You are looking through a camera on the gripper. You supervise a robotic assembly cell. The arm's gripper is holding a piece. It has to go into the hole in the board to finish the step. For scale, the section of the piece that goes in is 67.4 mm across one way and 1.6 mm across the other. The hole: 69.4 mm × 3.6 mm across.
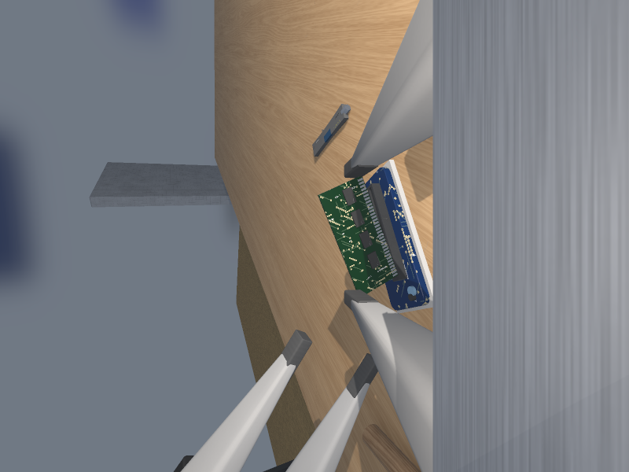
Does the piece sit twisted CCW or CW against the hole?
It sits twisted 24° CW.
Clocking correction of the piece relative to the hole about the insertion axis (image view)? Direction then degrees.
CCW 24 deg
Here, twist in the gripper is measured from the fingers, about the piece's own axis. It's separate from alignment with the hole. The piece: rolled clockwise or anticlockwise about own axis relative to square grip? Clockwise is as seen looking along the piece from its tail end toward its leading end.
Clockwise
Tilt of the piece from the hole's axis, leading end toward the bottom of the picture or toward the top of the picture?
Up
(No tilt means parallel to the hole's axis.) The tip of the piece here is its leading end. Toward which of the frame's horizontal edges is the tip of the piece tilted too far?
Toward the top edge
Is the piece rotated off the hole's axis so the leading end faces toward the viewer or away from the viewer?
Toward
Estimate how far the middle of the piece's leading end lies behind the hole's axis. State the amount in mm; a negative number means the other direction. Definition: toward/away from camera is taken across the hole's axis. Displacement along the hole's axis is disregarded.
-25.7
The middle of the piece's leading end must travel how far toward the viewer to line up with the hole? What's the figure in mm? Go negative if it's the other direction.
-25.7
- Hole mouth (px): (381, 230)
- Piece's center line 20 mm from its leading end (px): (353, 240)
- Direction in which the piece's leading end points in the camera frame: [0.86, -0.42, 0.29]
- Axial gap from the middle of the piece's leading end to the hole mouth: 17.6 mm
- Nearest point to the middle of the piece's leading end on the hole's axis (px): (360, 232)
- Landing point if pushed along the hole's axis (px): (404, 224)
